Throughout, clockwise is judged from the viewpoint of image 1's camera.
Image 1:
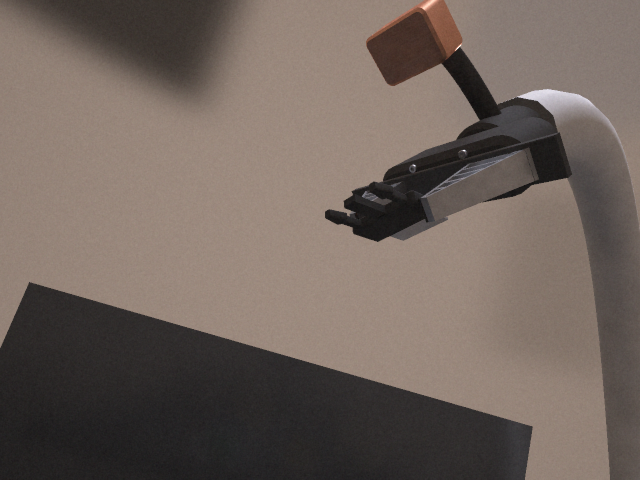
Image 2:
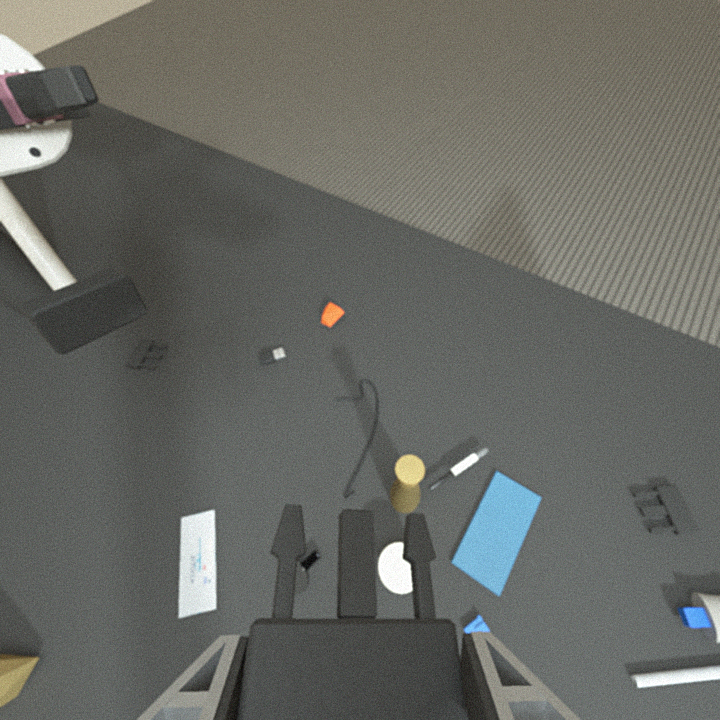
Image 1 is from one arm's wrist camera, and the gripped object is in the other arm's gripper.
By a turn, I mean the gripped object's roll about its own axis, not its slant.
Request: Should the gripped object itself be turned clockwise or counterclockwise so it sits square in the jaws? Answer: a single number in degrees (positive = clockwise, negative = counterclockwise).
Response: 15
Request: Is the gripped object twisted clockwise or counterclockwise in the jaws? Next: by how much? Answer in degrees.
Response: 15° counterclockwise
